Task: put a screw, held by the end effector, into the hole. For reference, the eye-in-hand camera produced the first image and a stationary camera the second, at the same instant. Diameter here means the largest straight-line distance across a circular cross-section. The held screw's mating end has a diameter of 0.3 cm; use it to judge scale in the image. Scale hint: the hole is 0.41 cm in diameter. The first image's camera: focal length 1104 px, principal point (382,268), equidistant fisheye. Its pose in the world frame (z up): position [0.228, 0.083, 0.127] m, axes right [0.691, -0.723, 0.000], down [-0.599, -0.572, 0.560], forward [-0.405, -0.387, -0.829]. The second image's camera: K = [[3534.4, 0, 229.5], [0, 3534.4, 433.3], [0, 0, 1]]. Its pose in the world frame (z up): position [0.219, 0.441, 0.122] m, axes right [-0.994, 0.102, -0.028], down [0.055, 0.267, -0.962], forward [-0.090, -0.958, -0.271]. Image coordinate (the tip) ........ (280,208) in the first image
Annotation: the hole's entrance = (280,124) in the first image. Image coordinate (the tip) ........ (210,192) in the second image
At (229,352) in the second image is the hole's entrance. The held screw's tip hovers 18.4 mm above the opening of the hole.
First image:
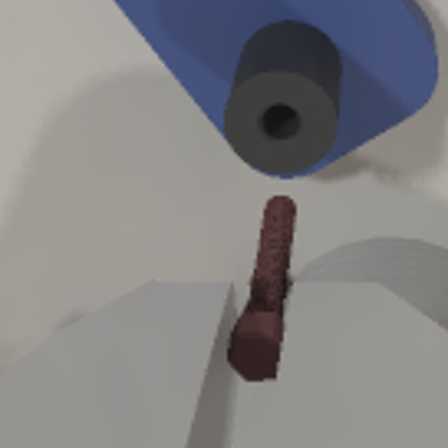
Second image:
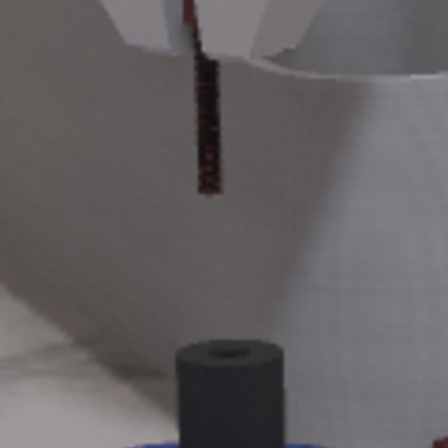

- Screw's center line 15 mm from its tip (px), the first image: (266,304)
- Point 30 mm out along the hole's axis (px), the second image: (222,90)
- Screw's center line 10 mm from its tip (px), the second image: (207,104)
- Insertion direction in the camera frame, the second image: [0.03, 0.96, 0.27]
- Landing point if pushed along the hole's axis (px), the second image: (215,351)
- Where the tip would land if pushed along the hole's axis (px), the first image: (294,118)
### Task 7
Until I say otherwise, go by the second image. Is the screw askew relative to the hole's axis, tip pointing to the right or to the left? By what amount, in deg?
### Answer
0°
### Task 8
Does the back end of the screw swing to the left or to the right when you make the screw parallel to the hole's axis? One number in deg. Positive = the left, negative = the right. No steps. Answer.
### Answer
0
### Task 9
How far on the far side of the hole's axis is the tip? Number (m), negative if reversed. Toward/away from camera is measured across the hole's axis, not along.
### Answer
0.0005
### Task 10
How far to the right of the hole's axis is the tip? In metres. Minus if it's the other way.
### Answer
-0.0016
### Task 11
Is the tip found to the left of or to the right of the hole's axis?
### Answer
Left
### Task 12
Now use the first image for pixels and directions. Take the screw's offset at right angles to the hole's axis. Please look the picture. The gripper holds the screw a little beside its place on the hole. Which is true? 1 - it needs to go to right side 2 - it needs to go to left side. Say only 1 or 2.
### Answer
2
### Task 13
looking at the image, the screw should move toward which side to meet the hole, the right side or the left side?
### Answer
the left side
